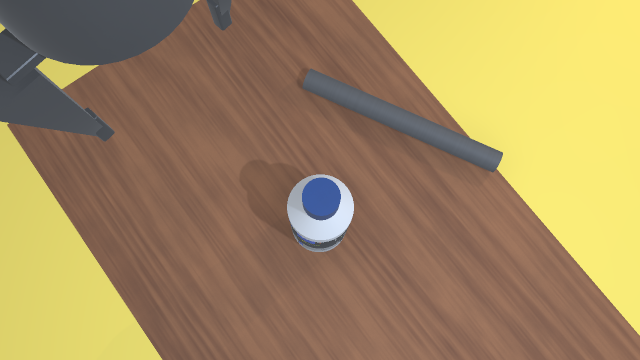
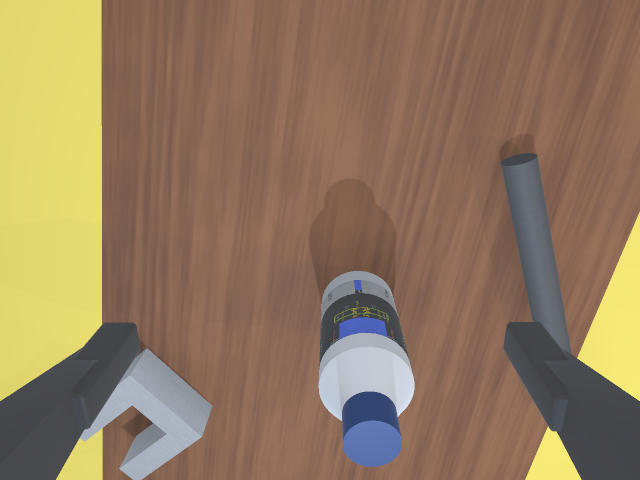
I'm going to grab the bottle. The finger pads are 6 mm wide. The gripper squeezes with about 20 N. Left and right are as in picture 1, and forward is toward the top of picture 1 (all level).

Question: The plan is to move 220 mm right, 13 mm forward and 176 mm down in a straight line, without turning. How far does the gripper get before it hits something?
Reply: All the way
